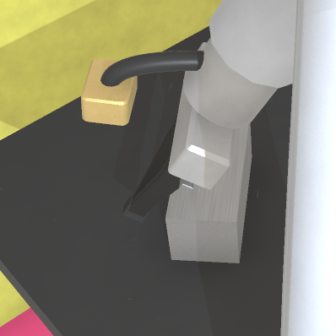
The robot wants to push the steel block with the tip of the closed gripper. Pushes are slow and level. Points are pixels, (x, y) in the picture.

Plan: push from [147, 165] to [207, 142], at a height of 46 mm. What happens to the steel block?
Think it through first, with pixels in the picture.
In the picture, it goes mostly right.
The center of mass is at [211, 185]. Projected to the push's height, it's at [210, 170].
The push's line passes above the center of mass.
Pushing right, above the center of mass, turns it clockwise.
Answer: It slides, and turns clockwise by about 30° (seen from above).
